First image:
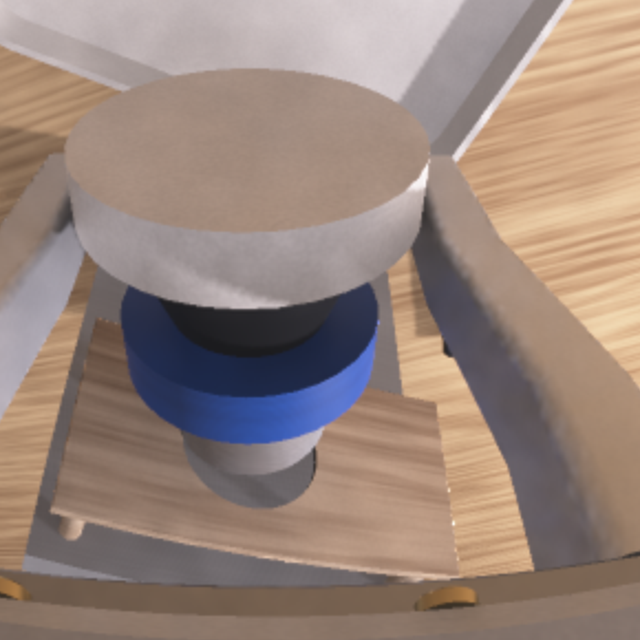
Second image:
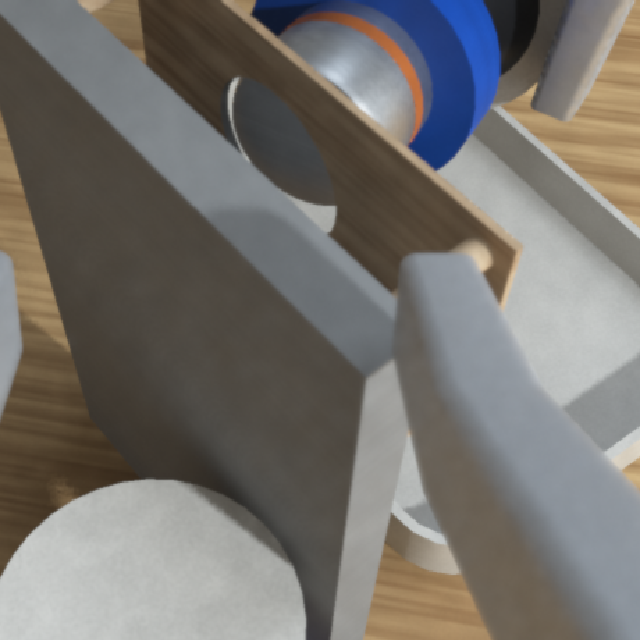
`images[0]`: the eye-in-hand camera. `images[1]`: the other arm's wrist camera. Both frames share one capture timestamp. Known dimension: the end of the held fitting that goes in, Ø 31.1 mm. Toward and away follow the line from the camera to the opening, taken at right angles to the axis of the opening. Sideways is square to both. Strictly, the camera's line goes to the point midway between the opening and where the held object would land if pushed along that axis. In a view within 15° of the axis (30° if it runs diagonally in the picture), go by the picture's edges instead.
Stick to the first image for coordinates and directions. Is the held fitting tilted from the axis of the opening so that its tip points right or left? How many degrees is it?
right, 22°
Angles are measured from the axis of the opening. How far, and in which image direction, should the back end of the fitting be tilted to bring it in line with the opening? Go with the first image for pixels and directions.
22° to the right
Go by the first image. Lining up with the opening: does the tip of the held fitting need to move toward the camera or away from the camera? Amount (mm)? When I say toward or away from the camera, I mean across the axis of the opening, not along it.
toward, 1 mm
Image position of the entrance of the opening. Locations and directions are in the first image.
(251, 445)
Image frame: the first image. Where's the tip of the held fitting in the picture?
(251, 420)
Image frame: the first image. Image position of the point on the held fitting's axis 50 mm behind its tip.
(248, 225)
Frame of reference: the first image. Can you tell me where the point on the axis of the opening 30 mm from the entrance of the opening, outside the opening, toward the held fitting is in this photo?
(303, 369)
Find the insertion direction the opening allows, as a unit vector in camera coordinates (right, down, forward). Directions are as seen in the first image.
[-0.36, 0.72, 0.59]
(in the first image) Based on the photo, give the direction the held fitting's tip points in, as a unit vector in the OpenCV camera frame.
[-0.01, 0.85, 0.52]
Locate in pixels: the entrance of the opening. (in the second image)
(283, 155)
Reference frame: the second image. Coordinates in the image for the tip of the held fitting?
(303, 138)
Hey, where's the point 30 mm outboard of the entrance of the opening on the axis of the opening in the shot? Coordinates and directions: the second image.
(410, 76)
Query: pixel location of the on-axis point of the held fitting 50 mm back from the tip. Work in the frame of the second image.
(420, 3)
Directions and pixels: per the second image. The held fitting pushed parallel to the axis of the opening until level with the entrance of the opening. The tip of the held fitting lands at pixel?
(275, 155)
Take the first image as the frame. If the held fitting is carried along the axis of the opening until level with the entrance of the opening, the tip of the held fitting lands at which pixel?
(242, 435)
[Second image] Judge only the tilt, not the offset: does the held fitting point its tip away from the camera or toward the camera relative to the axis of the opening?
toward
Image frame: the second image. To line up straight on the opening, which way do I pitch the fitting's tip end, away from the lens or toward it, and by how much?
Away from the lens, 18°
